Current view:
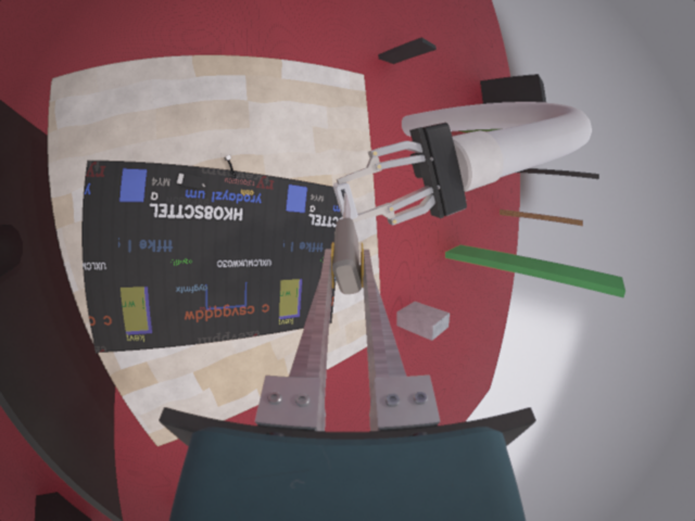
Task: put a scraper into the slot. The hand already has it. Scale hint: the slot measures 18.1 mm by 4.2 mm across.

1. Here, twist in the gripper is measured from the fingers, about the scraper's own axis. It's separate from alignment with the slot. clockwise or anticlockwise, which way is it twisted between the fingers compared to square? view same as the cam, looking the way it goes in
anticlockwise
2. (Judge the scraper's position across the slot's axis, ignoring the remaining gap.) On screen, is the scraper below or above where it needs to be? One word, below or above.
above
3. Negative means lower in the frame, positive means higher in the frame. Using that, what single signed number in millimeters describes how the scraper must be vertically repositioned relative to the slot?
-2.9 mm
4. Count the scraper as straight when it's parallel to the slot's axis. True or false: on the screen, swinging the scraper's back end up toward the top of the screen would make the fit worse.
False
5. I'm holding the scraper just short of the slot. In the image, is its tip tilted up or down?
Up
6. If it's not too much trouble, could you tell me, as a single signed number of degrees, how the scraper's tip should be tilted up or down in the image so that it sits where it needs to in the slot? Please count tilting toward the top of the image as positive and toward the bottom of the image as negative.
-12°
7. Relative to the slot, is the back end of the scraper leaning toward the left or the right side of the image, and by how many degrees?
Toward the left side, 6 degrees
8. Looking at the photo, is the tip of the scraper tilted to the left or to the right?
To the right.
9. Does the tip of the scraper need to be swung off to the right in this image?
No.
